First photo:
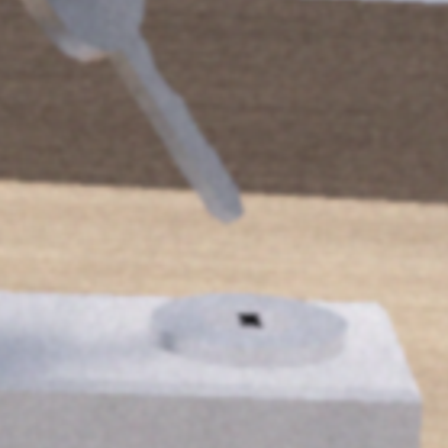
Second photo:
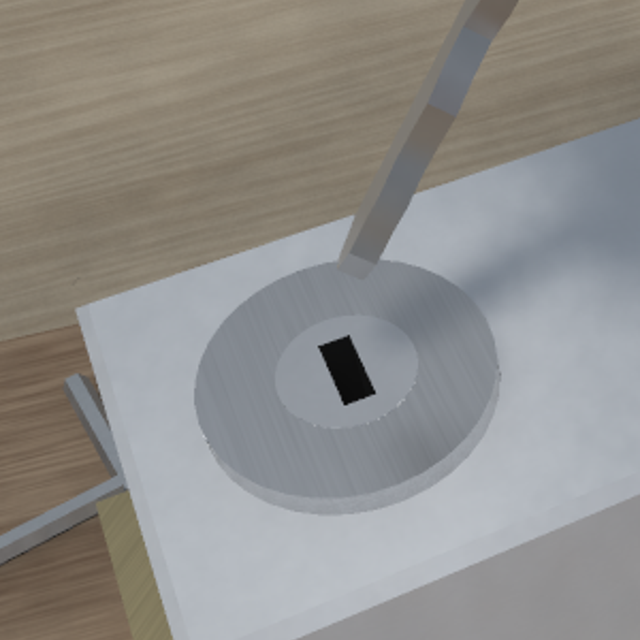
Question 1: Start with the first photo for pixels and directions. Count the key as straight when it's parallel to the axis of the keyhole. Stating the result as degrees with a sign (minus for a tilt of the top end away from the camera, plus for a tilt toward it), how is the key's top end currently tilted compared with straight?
+5°
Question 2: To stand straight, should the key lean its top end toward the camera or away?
away
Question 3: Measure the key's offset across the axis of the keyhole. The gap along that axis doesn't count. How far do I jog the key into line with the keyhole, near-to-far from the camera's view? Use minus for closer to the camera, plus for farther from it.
-1 mm
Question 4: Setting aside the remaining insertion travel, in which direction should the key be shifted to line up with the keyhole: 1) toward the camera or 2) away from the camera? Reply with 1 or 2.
1
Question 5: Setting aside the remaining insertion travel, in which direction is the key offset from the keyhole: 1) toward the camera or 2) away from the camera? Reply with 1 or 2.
2
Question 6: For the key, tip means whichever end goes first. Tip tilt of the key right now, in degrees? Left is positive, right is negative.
-34°
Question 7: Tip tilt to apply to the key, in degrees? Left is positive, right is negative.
+34°
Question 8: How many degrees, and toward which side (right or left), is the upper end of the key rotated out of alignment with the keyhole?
34° to the left
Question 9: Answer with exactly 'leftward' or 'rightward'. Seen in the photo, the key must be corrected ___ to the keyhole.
rightward
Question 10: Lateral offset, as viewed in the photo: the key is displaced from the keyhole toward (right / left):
Left
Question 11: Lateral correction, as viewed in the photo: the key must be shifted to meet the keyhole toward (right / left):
Right
